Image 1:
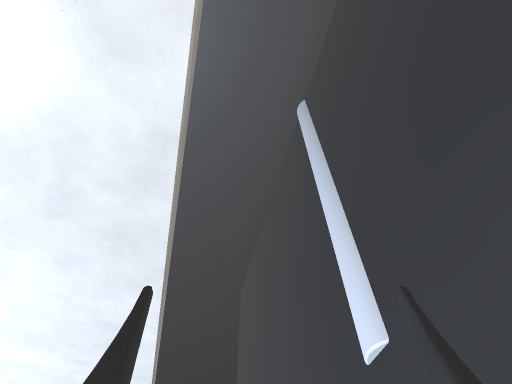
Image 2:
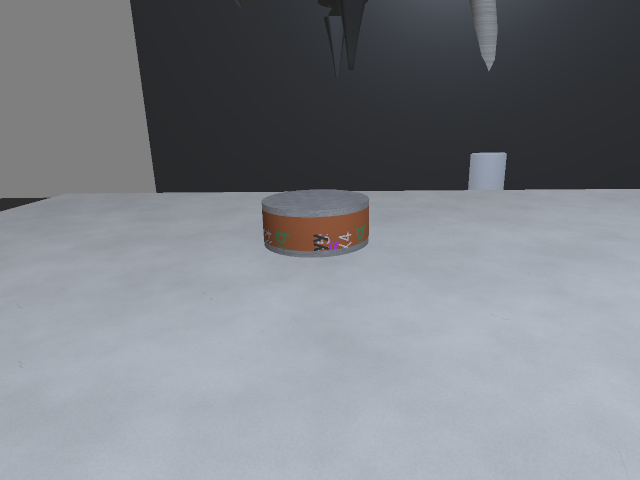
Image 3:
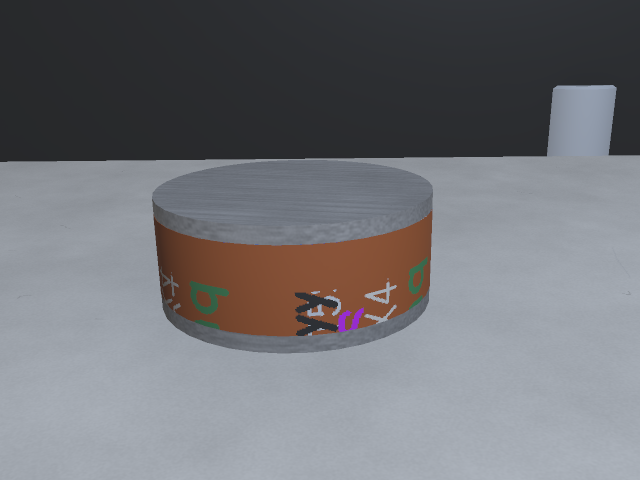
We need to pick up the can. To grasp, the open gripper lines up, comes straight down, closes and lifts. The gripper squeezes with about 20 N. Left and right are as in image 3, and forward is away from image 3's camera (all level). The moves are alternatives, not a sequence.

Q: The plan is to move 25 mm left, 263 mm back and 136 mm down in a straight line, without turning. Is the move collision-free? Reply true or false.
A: false

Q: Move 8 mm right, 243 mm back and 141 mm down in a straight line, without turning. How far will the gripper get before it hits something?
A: About 245 mm

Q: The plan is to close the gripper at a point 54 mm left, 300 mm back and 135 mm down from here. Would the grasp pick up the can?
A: No
